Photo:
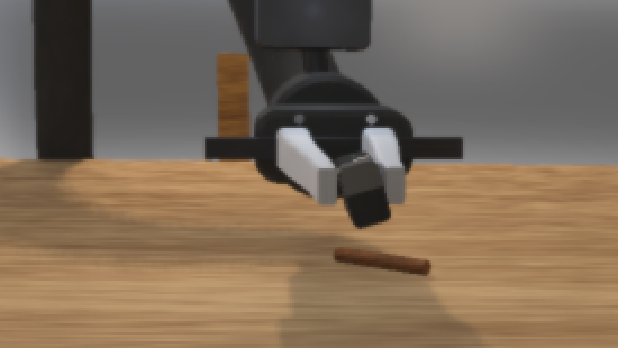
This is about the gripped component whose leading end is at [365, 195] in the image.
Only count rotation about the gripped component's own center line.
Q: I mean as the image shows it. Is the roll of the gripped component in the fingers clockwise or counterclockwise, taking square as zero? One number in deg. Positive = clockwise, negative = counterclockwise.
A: -15.5
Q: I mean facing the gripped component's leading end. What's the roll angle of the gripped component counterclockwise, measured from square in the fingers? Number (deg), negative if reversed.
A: 15.5
